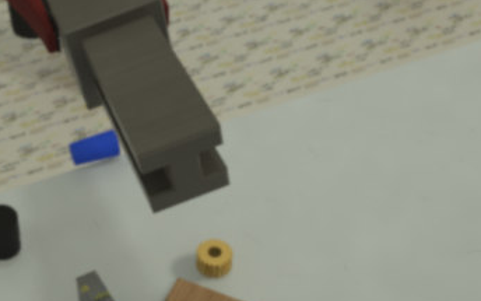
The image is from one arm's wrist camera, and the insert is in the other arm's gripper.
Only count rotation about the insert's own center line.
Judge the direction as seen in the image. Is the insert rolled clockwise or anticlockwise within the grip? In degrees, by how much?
9.6° anticlockwise

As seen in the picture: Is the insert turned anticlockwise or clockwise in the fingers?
anticlockwise
